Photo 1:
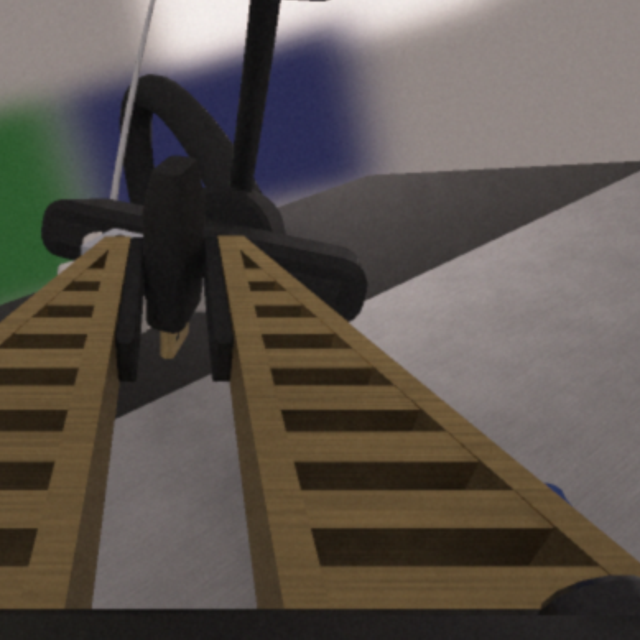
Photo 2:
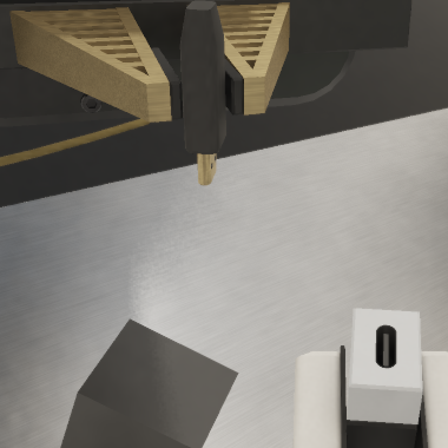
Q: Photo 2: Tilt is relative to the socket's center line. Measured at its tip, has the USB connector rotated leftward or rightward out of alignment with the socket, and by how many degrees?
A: Leftward, 2°
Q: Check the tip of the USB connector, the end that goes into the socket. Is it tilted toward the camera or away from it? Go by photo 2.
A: Toward the camera
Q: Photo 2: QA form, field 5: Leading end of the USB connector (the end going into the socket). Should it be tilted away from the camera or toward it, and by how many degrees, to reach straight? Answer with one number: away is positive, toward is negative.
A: 11°
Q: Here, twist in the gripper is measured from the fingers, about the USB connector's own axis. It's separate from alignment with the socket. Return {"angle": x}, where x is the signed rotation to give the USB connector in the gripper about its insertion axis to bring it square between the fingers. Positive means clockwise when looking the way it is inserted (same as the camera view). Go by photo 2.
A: {"angle": -23}
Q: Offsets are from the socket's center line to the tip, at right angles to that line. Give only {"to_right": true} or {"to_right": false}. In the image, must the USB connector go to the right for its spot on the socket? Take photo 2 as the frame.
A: {"to_right": true}
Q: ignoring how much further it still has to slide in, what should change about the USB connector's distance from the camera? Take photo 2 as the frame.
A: make it closer
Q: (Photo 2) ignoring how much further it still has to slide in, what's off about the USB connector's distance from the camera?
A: it's too far
